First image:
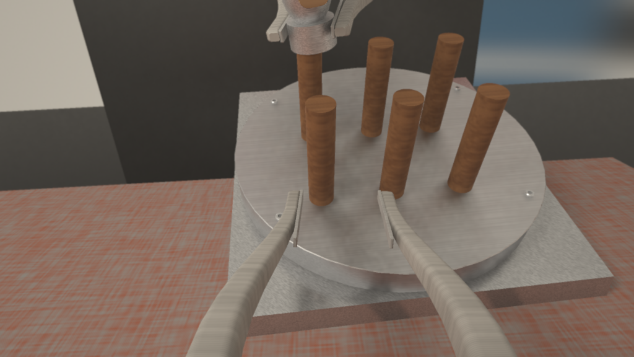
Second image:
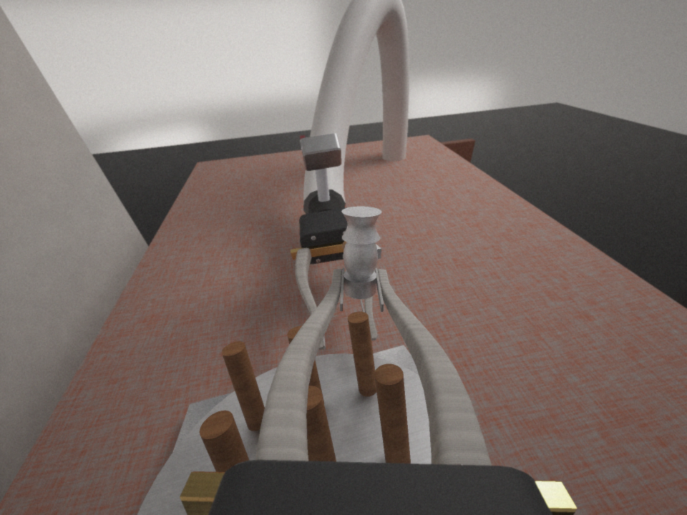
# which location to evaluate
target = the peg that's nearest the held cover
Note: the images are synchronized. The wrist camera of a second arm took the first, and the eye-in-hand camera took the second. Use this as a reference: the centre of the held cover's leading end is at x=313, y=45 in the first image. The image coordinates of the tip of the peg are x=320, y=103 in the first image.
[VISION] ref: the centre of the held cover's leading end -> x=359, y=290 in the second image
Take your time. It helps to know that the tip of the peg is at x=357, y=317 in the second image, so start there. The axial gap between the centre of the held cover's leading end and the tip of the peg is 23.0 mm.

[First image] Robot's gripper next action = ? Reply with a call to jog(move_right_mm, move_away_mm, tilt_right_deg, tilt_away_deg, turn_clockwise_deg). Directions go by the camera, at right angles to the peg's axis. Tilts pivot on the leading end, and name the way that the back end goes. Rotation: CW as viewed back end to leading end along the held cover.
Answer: jog(2.6, -8.2, 7, -5, 0)

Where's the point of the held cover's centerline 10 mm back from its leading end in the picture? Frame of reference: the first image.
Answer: x=310, y=20

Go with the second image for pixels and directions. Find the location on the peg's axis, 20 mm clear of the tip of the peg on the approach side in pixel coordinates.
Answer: x=354, y=290

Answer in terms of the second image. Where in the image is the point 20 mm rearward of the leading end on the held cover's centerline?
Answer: x=360, y=260

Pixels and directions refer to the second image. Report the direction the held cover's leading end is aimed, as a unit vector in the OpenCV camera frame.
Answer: [0.00, 0.91, 0.41]

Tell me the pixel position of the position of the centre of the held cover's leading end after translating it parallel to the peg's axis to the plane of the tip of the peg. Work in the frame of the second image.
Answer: x=364, y=323

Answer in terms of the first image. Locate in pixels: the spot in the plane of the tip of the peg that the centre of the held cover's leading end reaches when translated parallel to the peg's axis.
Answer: x=314, y=93
